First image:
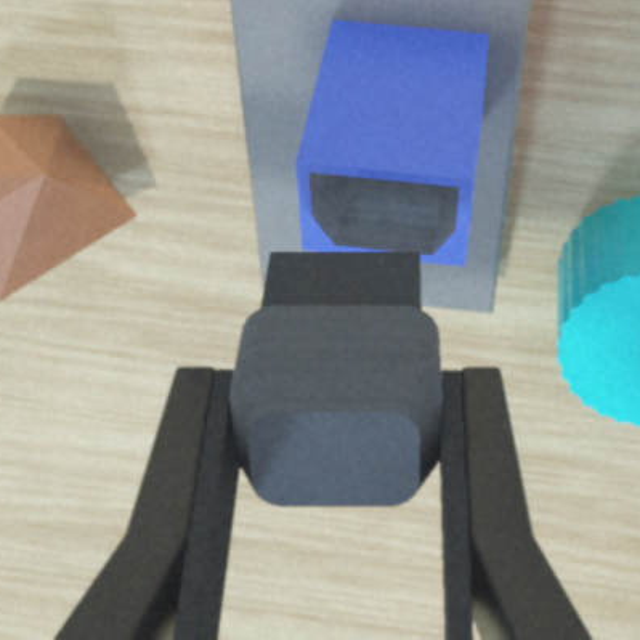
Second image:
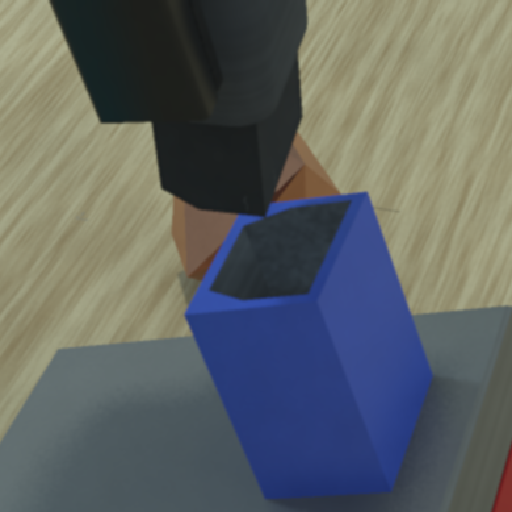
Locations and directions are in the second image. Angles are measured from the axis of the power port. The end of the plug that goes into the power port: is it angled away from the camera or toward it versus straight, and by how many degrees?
Away from the camera, 14°

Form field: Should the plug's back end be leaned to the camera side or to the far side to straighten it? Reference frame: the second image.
The back end should be leaned 14° to the far side.

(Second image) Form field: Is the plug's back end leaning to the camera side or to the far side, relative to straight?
The back end leans 14° to the camera side.

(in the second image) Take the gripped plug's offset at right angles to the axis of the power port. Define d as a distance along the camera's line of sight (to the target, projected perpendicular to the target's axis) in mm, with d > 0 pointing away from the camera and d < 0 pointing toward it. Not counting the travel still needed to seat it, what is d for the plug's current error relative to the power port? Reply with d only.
5

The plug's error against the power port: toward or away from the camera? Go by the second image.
Away

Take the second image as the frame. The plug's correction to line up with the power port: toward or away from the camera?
Toward

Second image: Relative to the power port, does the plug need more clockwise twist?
Yes.

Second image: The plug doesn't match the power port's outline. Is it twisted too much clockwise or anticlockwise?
anticlockwise

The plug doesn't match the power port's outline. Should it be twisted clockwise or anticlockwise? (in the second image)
clockwise

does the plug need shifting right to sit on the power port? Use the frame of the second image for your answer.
yes

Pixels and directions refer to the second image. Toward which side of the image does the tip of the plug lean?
Left
